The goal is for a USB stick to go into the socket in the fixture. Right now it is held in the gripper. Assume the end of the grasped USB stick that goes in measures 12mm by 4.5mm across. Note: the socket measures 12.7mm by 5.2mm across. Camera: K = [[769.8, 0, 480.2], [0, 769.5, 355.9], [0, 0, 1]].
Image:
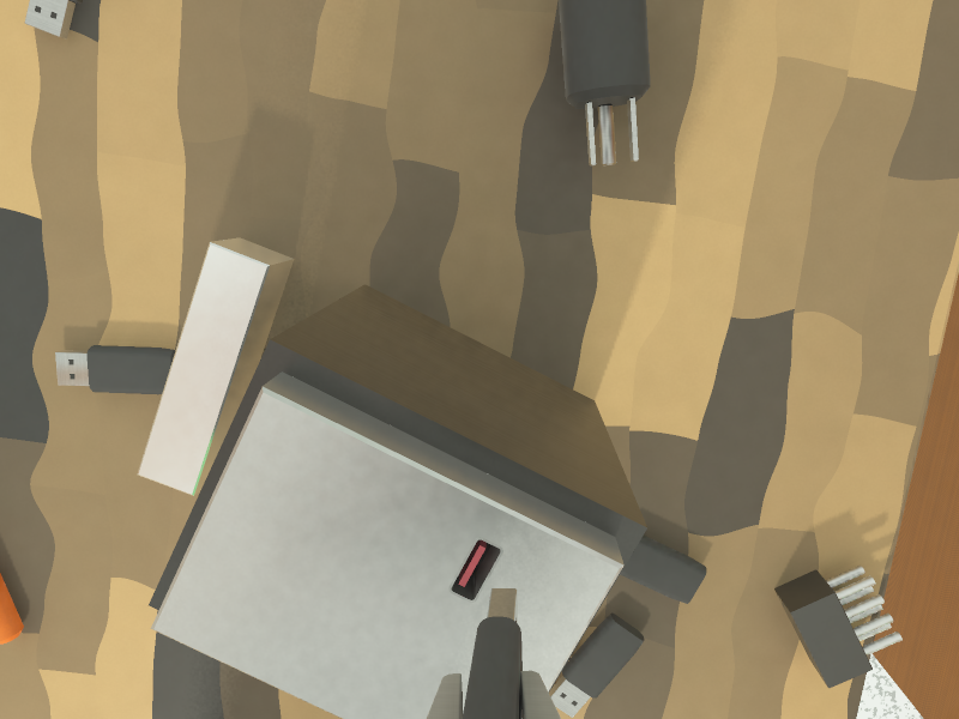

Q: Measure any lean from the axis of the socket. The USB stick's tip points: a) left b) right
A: b
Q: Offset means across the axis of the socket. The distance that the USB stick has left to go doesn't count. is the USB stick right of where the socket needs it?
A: yes
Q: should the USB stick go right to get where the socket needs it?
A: no
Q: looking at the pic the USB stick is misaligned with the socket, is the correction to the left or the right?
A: to the left
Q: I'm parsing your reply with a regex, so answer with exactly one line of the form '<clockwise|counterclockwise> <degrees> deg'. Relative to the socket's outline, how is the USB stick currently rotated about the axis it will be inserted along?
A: counterclockwise 29 deg
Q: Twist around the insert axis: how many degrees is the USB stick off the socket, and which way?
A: 29°, counterclockwise
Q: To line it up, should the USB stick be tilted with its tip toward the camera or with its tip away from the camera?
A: Tilt it 2° with its tip away from the camera.
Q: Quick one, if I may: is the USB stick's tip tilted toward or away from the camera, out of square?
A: Toward
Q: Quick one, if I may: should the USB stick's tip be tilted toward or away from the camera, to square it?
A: Away
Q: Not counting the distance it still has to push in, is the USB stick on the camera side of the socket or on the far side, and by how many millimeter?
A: On the camera side, 1.9 mm.
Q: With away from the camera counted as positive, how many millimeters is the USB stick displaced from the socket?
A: -1.9 mm
